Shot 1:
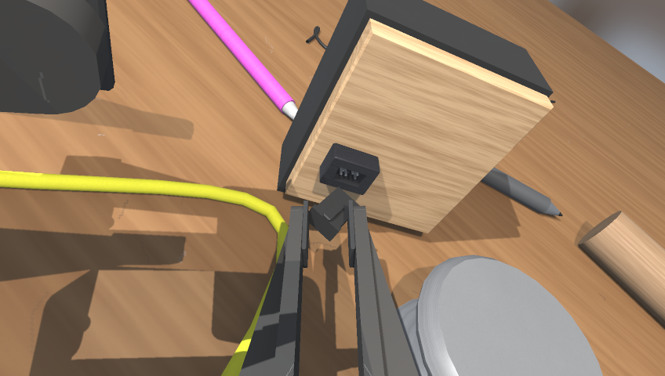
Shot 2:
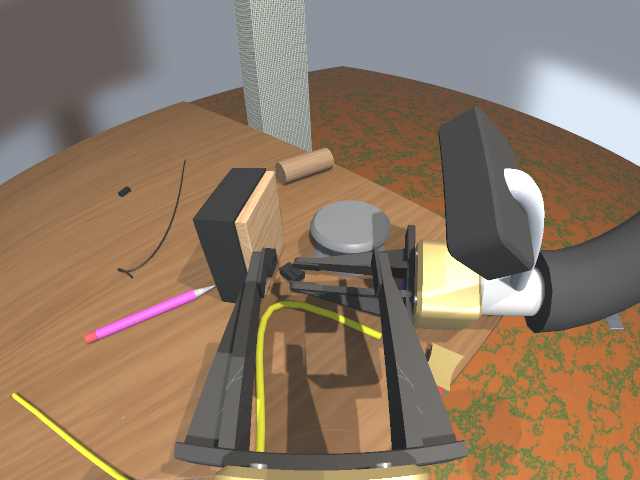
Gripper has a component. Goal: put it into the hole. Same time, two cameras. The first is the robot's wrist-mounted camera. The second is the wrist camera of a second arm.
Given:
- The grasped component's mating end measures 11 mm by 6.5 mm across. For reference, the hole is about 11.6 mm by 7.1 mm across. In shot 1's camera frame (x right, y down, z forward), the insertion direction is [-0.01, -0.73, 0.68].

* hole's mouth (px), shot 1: (349, 177)
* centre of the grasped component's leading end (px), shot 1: (345, 201)
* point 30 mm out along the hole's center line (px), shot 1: (352, 240)
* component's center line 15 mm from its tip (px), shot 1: (325, 220)
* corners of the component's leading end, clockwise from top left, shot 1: (339, 186), (360, 205), (352, 215), (331, 196)
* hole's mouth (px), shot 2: (273, 263)
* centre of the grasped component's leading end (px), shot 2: (284, 267)
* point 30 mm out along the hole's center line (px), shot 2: (310, 266)
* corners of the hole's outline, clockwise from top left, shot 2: (275, 254), (276, 261), (272, 271), (271, 264)
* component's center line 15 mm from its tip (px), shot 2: (296, 276)
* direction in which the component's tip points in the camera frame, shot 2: [-0.72, -0.42, 0.55]
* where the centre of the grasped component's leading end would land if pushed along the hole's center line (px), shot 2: (274, 266)
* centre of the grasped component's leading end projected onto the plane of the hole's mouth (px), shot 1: (345, 185)
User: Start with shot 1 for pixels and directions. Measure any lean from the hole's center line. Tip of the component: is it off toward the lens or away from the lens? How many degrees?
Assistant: Away from the lens, 17.9°
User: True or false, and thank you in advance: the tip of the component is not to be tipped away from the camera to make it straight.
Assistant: True
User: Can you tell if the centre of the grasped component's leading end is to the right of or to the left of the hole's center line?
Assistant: left
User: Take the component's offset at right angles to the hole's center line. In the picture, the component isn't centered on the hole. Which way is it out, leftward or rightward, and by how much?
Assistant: Leftward, 1.8 mm
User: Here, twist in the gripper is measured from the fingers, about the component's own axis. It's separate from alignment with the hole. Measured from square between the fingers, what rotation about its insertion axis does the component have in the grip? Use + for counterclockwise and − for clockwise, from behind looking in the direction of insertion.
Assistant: -30.7°
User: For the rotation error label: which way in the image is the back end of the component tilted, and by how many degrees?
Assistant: Left, 30.3°
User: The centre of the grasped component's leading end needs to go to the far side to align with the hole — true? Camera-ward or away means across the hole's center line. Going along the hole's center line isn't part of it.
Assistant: no
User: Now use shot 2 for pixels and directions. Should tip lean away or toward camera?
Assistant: toward
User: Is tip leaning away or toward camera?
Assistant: away
